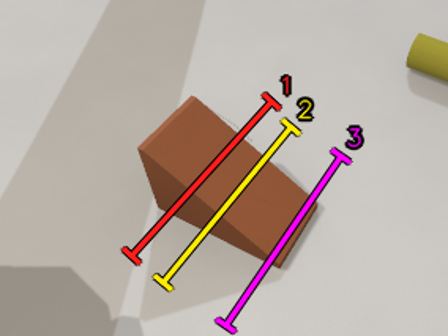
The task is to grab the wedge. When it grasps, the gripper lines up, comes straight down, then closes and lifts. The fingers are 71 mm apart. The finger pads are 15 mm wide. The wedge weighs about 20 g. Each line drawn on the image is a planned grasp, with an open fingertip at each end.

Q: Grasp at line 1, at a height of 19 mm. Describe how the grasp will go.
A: It's held firmly, and lifts cleanly.
